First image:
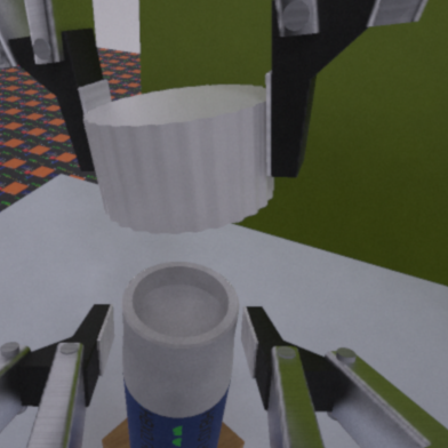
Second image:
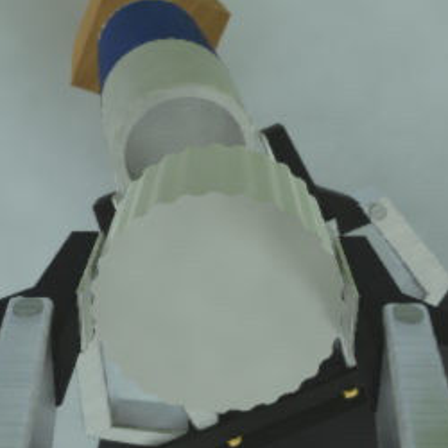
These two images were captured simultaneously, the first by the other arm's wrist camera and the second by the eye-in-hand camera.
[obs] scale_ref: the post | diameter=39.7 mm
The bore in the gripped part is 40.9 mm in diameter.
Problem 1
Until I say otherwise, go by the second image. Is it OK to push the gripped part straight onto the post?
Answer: Not yet. Tilt the gripped part's rear end 9.4° right and 7.6° farther from the camera, pivoting on its leading end. Move the gripped part 1 mm left and 2 mm closer to the camera. Then push it straight on.
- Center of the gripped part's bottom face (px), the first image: (187, 193)
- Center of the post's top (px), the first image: (180, 298)
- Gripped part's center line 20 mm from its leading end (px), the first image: (178, 117)
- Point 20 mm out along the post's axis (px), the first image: (182, 252)
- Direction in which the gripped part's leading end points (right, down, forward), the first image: [0.12, 0.87, 0.49]
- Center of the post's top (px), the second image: (185, 154)
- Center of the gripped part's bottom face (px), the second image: (218, 243)
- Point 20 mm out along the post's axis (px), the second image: (197, 189)
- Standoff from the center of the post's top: 42 mm
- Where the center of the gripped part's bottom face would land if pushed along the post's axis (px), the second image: (189, 158)
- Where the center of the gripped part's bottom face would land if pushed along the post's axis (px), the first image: (181, 302)
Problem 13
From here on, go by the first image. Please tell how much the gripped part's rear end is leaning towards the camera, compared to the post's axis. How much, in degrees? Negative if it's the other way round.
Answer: -8.1
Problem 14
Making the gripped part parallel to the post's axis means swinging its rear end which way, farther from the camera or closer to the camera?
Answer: Closer
